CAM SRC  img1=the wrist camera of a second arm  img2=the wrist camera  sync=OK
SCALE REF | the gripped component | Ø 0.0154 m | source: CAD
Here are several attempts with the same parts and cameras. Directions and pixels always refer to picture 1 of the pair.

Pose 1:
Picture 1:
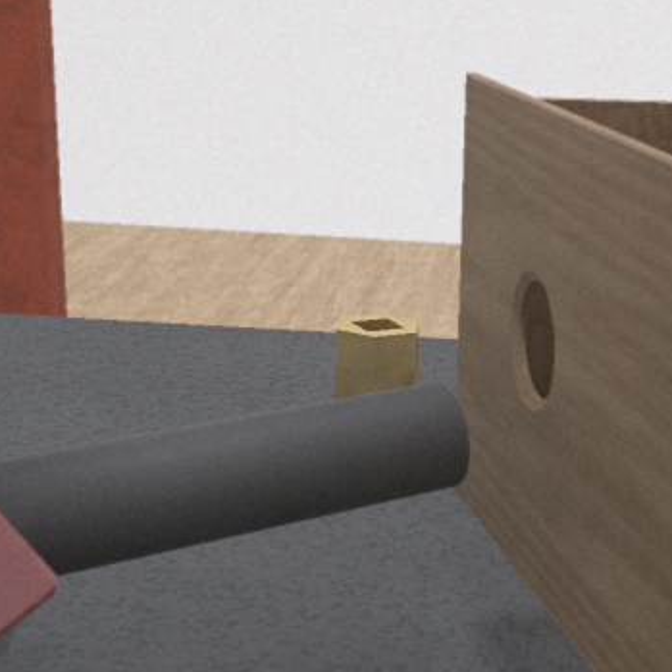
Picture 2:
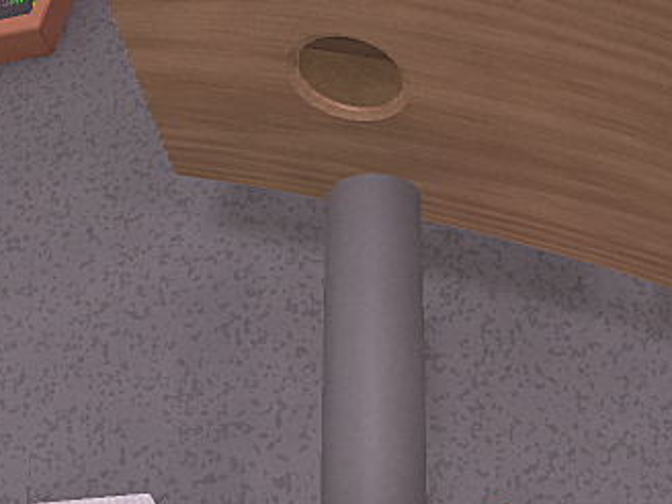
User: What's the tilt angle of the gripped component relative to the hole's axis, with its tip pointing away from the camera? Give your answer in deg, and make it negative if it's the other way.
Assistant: +13

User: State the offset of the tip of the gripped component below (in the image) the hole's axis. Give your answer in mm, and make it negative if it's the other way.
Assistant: +13

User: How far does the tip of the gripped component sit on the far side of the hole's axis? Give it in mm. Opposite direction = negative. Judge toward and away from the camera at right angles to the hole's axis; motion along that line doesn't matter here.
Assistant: -5

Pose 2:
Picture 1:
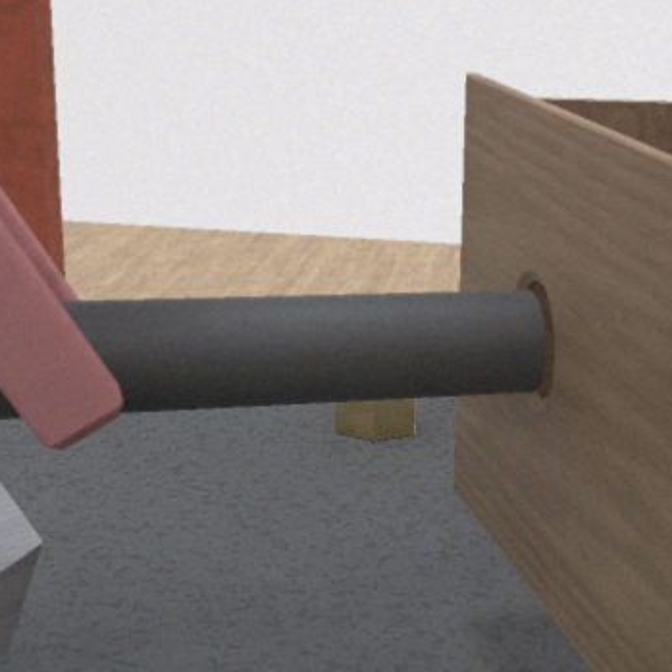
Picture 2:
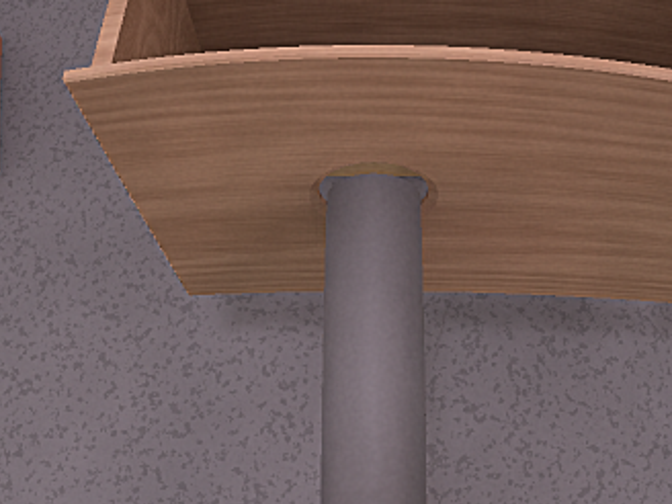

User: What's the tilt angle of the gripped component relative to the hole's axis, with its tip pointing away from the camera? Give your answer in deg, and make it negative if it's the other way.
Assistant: 0

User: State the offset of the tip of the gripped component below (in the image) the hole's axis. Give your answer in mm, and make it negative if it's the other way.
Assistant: 0

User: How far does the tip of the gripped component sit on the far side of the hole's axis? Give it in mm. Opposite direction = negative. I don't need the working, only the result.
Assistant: 0

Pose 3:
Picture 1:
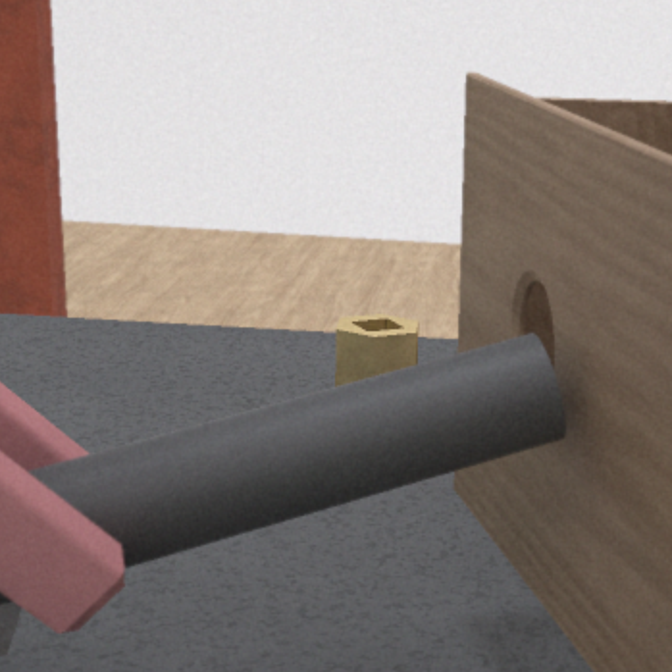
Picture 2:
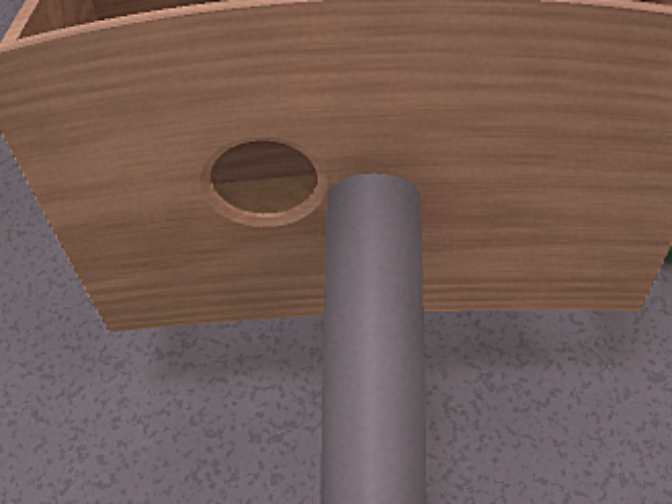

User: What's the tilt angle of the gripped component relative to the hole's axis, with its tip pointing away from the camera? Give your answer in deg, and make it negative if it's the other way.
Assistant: -6

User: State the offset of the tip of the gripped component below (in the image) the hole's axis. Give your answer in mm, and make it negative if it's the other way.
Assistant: +7

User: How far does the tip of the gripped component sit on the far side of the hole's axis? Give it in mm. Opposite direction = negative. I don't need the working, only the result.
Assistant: -17

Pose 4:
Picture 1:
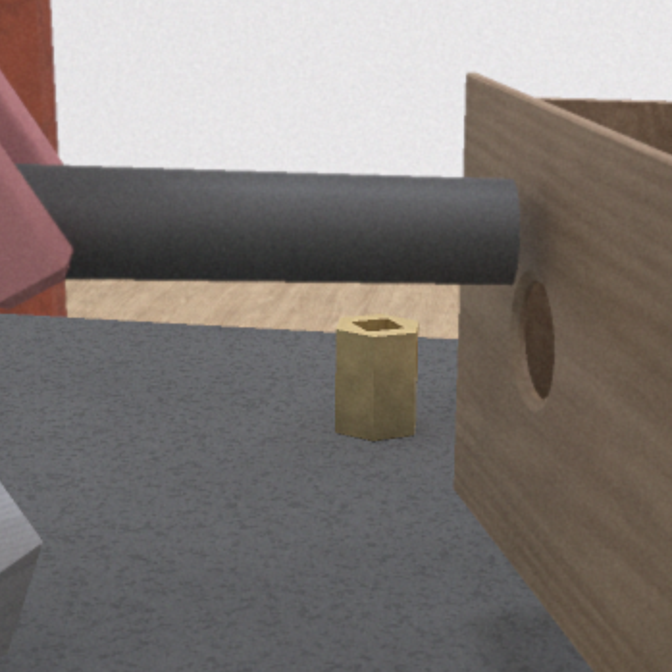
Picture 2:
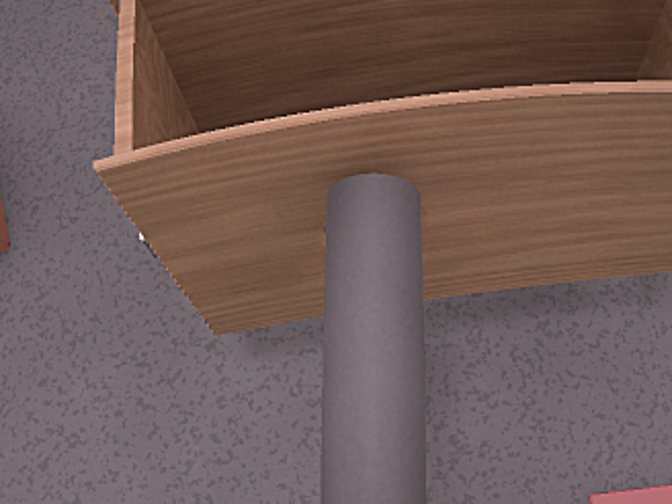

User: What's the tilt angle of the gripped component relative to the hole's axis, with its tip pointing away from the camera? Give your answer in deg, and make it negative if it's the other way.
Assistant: -8

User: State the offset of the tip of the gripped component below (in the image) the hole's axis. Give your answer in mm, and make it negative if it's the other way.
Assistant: -16

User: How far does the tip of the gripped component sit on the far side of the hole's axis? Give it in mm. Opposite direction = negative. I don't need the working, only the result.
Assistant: -5

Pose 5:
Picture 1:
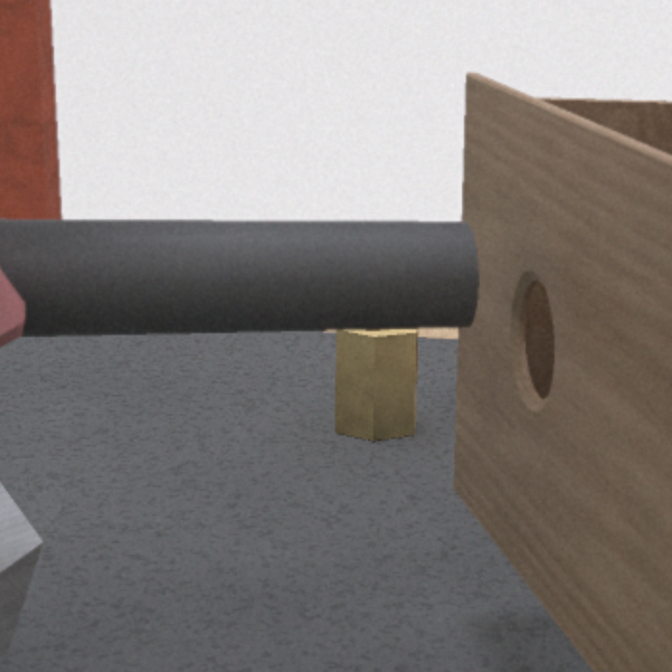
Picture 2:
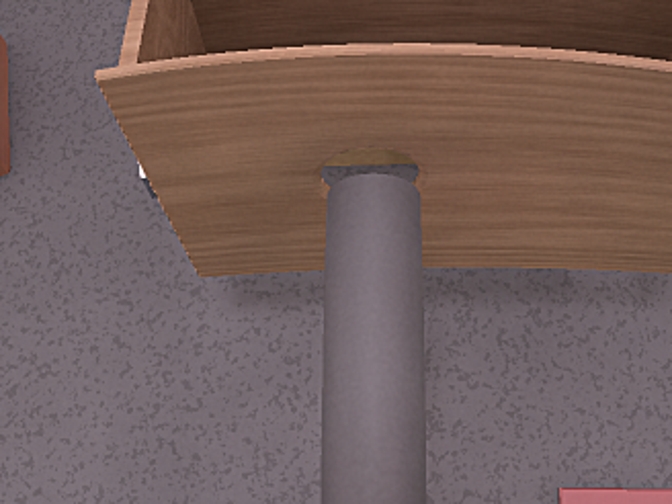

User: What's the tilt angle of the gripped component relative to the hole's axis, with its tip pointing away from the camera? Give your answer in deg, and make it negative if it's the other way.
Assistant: -2

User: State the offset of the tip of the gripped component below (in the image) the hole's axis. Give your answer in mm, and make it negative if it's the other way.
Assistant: -10

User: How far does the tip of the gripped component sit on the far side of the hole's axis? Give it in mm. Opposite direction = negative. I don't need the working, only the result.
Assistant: -3

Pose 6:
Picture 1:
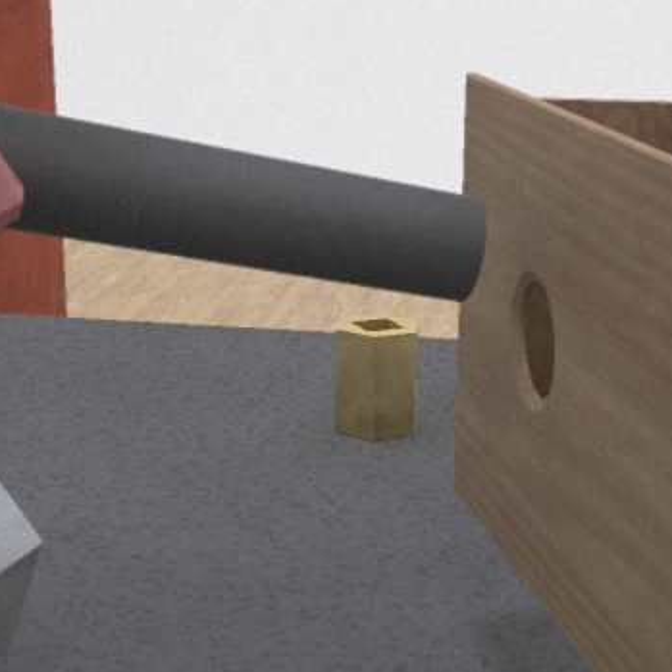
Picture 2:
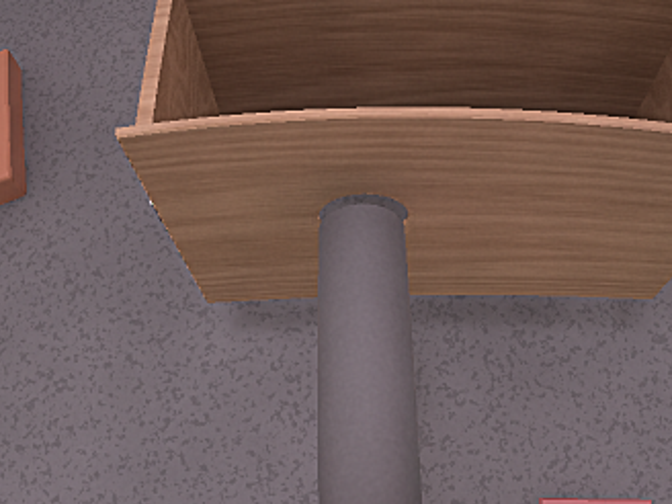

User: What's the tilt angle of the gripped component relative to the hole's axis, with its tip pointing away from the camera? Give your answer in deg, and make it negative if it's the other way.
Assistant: +3

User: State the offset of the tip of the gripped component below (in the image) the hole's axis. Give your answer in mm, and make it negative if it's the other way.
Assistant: -14

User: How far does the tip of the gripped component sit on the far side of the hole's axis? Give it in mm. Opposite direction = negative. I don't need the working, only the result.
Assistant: -3
